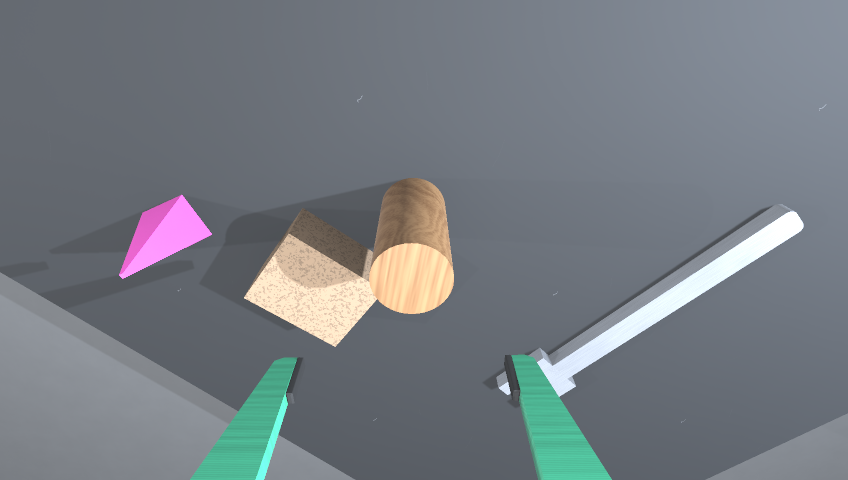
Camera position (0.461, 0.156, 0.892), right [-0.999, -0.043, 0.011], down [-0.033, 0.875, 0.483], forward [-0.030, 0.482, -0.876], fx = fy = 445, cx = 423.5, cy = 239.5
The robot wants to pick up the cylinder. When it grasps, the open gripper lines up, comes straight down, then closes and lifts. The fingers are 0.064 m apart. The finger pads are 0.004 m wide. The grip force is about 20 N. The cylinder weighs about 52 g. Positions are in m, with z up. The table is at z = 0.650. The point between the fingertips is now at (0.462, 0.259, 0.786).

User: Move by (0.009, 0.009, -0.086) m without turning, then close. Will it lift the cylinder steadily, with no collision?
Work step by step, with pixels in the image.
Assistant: Open fingertips: (327, 249) and (455, 248)
Their height above the table: 0.049 m
Way in: clear.
The fingers overlap it by 0.028 m from their tips.
Width at the pads: 0.037 m
Once gripped, the pads press on it head-on.
Weight: about 52 g
Center of mass: (412, 238), 0.000 m horizontally from the middle of where it's gripped
The pads can hold that.
Answer: Yes.

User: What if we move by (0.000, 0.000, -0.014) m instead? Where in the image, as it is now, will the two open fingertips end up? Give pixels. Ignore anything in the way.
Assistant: (314, 332) and (497, 330)

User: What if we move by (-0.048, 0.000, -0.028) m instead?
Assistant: (448, 310) and (616, 308)

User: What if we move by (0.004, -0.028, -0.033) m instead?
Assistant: (308, 234) and (488, 232)

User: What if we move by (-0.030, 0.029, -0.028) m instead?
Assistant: (399, 365) and (555, 364)
